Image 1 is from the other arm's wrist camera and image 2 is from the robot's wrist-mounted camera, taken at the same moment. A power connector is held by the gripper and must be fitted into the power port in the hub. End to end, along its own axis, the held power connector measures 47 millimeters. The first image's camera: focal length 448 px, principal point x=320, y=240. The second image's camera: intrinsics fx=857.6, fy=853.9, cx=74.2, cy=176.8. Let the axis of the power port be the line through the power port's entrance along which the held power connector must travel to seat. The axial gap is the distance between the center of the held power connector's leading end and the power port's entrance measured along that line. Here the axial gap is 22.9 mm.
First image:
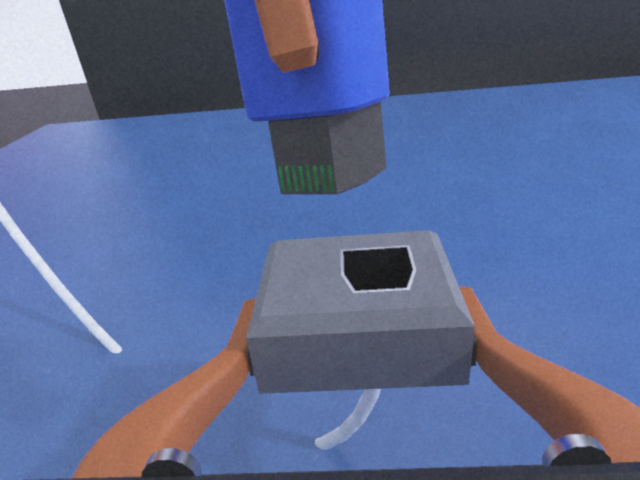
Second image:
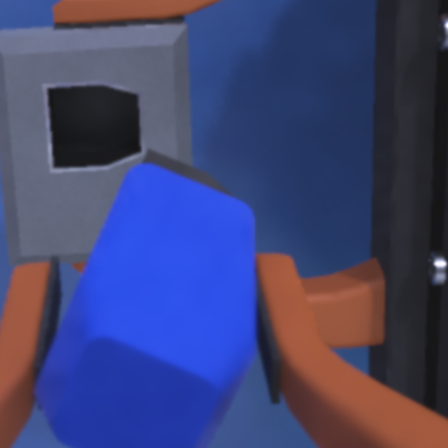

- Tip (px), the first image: x=330, y=181
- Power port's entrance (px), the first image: x=377, y=267
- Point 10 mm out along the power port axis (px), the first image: x=376, y=221
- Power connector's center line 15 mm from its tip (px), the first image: x=315, y=72
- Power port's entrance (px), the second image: x=94, y=126
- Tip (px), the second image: x=178, y=209
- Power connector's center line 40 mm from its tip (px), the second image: x=142, y=368
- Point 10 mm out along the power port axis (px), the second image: x=93, y=140
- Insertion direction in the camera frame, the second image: [0.04, -0.26, 0.96]
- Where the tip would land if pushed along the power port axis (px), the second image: x=167, y=166
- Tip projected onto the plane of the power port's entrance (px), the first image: x=341, y=305
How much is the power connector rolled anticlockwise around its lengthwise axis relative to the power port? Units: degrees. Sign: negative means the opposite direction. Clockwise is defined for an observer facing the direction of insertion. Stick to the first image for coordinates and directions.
-25
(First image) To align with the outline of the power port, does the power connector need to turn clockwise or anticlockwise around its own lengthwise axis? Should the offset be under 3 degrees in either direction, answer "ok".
Anticlockwise
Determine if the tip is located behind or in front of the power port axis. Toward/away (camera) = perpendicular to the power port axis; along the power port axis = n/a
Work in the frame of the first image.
In front
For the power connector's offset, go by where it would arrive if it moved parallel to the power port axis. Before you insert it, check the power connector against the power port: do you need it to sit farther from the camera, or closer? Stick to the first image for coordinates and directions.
Farther
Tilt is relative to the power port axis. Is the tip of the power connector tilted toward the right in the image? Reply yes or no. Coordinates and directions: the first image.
yes
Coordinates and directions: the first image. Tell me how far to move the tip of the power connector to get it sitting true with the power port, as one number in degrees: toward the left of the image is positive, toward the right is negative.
3°
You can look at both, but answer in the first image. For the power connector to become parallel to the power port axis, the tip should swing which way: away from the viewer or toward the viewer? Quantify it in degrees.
Away, 9 degrees
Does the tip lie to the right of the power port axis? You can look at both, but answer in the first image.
No
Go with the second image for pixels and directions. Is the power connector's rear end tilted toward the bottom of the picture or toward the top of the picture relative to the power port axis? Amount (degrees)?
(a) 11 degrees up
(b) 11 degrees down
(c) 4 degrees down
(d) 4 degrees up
c
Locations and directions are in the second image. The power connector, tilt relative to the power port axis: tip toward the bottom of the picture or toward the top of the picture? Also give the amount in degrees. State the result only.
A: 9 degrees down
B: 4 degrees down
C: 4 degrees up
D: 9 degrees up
C
